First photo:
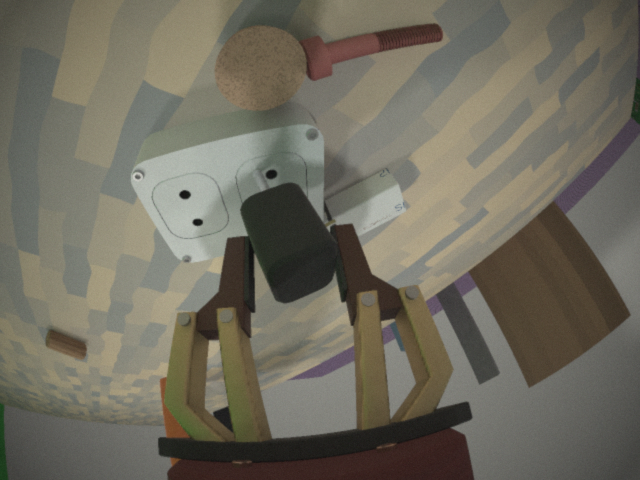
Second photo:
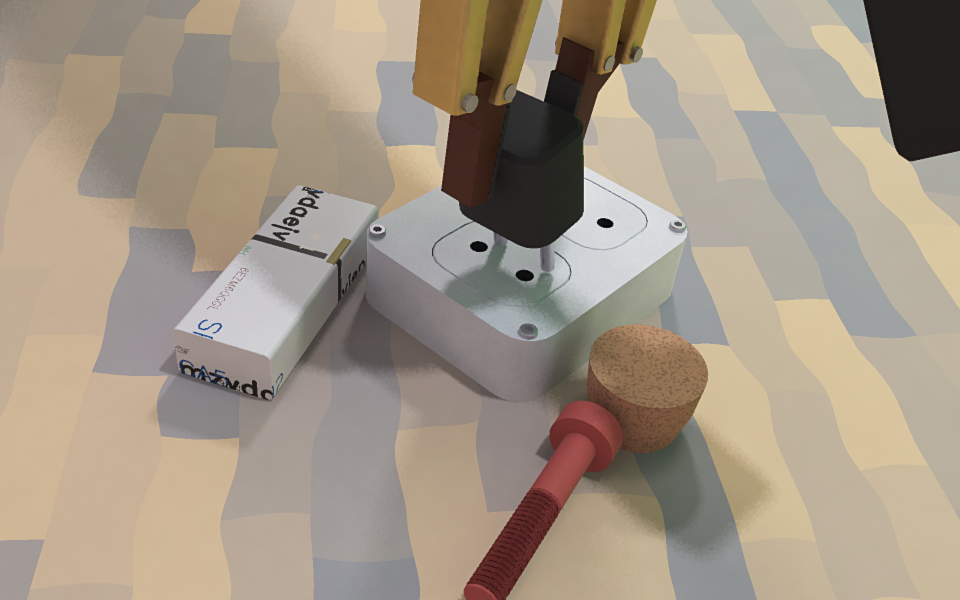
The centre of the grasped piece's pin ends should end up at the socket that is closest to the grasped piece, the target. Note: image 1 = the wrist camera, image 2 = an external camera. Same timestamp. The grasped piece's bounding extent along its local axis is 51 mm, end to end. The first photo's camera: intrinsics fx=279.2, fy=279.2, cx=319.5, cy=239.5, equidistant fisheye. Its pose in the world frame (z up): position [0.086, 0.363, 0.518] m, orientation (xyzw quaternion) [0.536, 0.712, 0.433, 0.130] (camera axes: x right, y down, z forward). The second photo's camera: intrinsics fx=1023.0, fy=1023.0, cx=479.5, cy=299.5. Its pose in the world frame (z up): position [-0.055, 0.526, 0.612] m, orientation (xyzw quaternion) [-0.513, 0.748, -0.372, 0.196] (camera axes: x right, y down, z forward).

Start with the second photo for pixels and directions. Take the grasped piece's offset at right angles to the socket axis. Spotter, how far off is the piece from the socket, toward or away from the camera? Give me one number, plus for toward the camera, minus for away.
-3.1 mm
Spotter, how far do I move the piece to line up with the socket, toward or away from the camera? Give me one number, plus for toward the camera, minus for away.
+3.1 mm
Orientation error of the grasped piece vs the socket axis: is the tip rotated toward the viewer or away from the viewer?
away
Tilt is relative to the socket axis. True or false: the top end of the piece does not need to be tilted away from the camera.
False
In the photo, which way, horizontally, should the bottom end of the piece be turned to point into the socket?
Left
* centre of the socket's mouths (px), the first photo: (273, 189)
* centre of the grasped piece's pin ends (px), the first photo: (259, 188)
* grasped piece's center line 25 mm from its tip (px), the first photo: (279, 227)
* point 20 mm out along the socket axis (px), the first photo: (281, 219)
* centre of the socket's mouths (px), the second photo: (501, 260)
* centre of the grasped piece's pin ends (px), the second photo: (524, 255)
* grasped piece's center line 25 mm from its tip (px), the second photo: (520, 193)
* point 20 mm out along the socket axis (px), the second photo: (508, 208)
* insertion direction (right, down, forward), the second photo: [-0.09, 0.76, 0.65]
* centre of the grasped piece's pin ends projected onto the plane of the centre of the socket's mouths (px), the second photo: (523, 257)
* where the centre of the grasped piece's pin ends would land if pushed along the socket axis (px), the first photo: (259, 187)
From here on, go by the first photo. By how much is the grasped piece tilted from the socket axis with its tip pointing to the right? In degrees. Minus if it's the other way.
-10
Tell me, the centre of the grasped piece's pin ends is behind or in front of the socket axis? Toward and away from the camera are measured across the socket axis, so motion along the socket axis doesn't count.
in front
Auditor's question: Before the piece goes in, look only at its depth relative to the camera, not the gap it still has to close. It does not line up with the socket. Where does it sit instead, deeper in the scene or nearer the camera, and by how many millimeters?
Nearer the camera, 3.8 mm
